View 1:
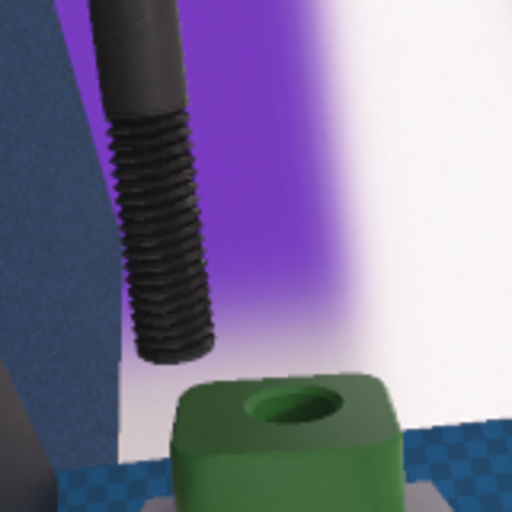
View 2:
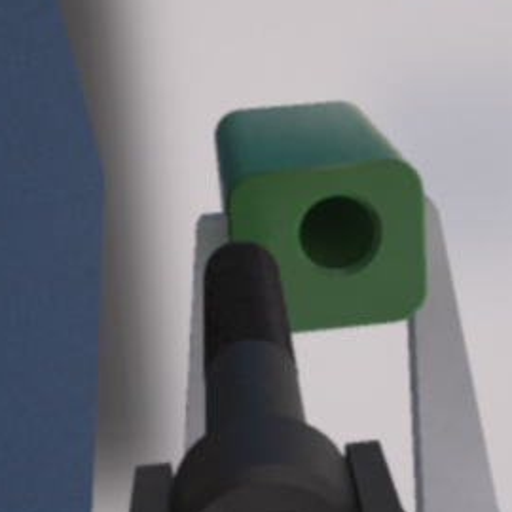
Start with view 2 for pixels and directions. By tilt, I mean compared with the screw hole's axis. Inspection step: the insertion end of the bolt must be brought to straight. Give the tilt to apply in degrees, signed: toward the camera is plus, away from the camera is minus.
-3.3°

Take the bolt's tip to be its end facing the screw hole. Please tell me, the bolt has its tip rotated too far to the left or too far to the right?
Too far to the right.

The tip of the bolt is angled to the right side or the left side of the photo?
It is angled to the right side.

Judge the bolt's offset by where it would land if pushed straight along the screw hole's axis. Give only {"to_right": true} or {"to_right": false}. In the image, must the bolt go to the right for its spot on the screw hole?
{"to_right": true}

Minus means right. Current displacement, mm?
16.5 mm
